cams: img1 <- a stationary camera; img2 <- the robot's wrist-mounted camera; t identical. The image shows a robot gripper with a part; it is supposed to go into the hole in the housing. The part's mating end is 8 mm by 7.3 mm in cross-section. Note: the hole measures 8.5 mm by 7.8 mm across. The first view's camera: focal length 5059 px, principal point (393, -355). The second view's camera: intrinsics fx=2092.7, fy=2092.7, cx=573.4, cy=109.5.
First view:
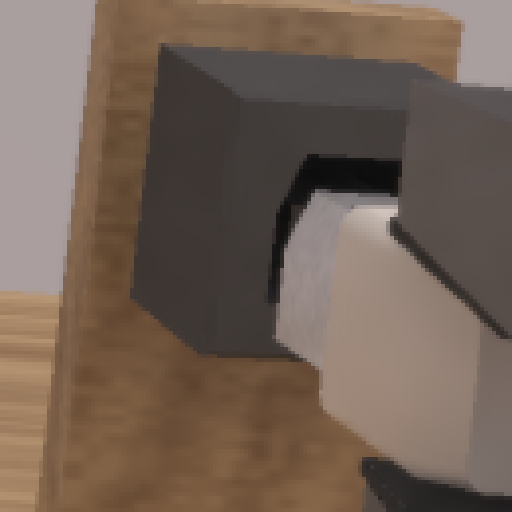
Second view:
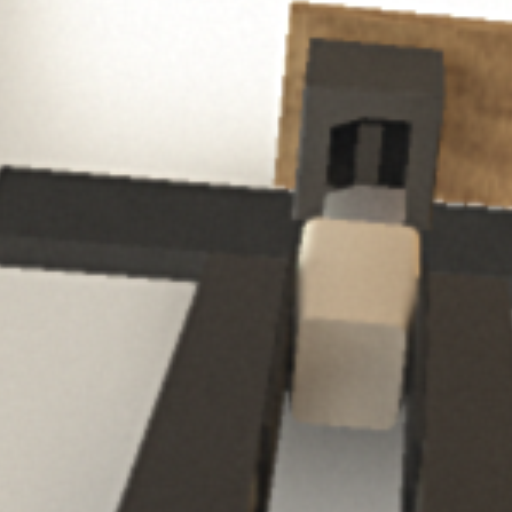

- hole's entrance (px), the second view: (368, 158)
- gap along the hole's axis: 9.8 mm
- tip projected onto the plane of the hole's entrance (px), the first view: (301, 227)
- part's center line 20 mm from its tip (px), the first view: (494, 350)
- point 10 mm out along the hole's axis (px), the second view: (366, 197)
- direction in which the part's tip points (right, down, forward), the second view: [-0.06, -0.33, 0.94]
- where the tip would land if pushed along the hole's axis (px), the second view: (364, 185)
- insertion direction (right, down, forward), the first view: [-0.31, -0.09, 0.95]
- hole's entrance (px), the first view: (354, 233)
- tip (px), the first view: (359, 267)
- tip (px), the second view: (362, 224)
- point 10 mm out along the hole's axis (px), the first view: (415, 274)
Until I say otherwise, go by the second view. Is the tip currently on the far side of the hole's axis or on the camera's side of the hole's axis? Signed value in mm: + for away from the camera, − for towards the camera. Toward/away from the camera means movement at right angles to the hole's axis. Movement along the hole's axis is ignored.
2.8
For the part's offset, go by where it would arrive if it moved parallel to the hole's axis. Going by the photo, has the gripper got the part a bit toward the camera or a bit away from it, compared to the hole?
A bit away from the camera, 2.8 mm.
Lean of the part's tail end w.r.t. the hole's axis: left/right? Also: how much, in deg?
left, 1°
